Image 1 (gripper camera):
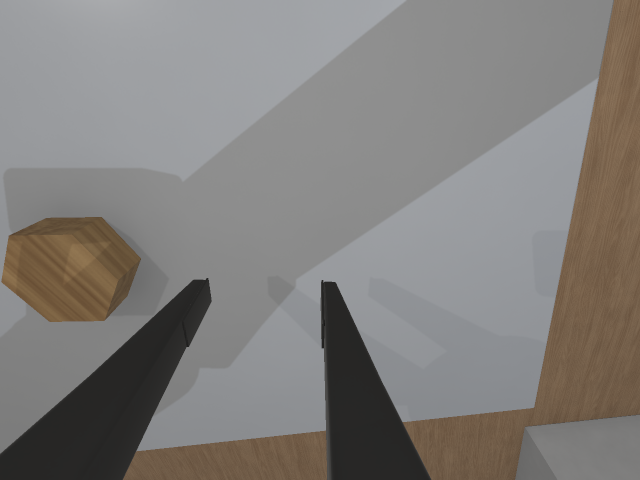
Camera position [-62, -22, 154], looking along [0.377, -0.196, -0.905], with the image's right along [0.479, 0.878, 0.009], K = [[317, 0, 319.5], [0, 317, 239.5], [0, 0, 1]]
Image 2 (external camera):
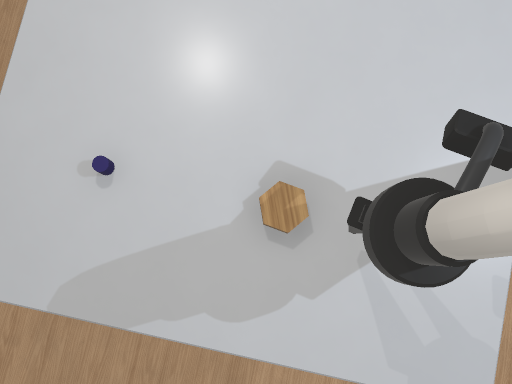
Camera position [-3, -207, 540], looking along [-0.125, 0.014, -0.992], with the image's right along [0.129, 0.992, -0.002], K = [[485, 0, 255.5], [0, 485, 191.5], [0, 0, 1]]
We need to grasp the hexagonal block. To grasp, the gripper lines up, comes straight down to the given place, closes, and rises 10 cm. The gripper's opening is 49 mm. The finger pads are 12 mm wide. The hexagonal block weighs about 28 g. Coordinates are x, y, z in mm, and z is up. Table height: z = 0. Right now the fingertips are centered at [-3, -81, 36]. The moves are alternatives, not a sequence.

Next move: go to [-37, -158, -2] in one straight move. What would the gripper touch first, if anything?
The hexagonal block

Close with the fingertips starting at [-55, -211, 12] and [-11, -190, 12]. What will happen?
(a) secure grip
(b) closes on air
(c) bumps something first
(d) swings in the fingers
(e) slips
e
